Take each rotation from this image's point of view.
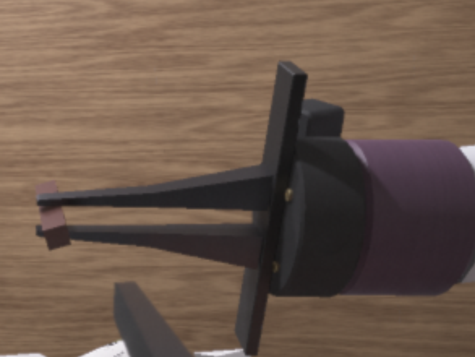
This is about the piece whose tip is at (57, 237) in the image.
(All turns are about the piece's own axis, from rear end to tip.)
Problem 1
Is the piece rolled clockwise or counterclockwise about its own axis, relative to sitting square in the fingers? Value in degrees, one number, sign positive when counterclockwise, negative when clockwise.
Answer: 17
